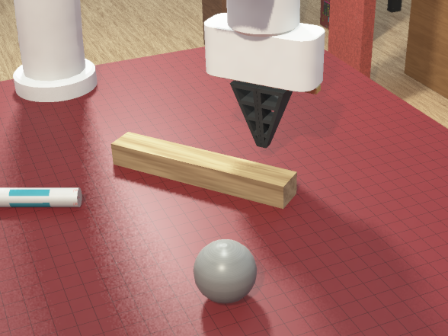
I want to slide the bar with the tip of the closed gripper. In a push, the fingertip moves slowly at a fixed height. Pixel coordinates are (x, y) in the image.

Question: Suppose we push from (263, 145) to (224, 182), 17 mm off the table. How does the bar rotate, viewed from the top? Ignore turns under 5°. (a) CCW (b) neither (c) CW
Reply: c
